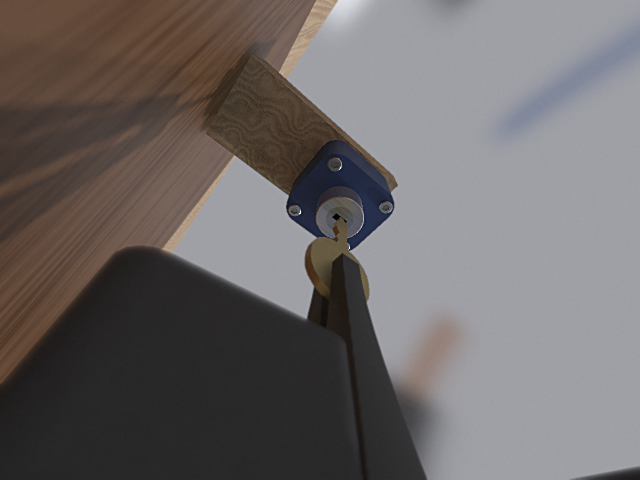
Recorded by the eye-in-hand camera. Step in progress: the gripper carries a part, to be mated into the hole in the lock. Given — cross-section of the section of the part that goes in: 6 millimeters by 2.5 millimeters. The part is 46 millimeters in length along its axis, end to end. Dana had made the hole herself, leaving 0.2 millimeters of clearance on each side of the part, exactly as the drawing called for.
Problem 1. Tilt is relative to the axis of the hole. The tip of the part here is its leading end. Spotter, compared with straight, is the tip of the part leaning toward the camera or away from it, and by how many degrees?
Toward the camera, 4°
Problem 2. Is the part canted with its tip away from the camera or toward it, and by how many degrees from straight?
Tip toward the camera, 4°
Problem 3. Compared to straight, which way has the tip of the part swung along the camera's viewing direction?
Toward the camera
